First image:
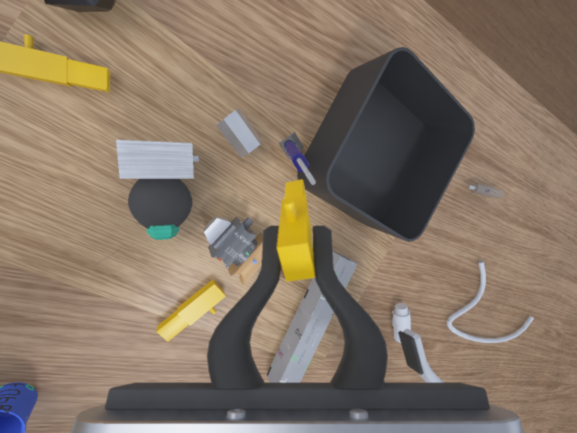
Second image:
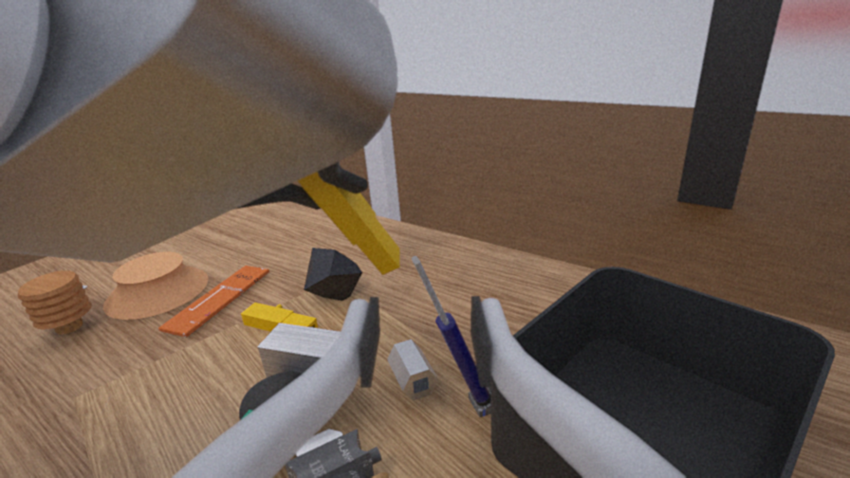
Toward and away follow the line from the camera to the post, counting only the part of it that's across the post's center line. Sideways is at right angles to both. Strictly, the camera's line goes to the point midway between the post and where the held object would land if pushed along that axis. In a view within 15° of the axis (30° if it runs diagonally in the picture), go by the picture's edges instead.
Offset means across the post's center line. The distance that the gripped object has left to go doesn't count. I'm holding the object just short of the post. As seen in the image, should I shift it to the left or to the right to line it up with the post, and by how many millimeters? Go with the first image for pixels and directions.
To the right, 10.6 mm

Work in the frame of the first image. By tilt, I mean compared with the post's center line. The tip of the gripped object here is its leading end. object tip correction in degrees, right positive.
-10

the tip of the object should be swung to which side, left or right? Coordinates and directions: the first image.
left

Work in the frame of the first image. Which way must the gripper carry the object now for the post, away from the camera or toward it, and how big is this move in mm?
Toward the camera, 1.3 mm.

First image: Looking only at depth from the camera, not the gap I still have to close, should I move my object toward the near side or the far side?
Toward the near side.

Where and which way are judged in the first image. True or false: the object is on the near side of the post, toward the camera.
False

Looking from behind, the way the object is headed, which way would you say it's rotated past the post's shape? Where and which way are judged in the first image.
Clockwise.

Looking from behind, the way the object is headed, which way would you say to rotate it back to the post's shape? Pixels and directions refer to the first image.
Counterclockwise.

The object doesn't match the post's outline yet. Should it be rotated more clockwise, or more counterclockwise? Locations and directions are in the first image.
It should be rotated more counterclockwise.

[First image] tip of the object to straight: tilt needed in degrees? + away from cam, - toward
+3°

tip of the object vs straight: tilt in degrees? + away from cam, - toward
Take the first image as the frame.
-3°

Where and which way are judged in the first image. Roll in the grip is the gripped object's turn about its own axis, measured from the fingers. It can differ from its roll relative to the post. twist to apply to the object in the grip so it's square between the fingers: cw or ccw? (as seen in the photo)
cw

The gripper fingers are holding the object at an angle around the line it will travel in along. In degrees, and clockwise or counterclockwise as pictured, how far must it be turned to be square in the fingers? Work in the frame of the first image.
11 degrees, clockwise
